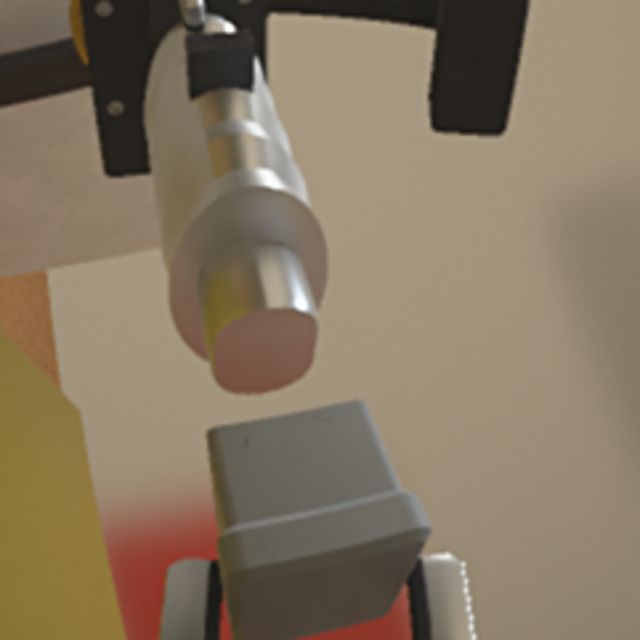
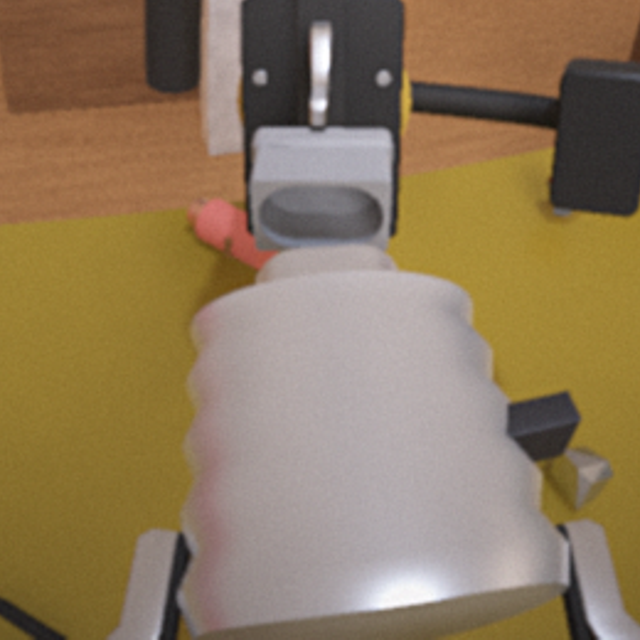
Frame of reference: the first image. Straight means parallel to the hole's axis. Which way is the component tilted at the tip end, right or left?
Left
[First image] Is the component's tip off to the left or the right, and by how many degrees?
The left, 2°
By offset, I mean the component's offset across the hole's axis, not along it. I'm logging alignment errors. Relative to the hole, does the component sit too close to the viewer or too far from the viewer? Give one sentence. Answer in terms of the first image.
It sits too close to the viewer.
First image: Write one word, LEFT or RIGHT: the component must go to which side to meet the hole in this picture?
LEFT
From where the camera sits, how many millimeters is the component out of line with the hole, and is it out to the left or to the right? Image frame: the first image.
2.4 mm, to the right
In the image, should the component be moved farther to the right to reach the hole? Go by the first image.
No
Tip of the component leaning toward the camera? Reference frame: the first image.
No
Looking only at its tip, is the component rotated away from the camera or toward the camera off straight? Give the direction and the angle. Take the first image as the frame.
Away from the camera, 7°
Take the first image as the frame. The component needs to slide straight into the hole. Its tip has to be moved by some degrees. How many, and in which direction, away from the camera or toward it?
7 degrees, toward the camera.
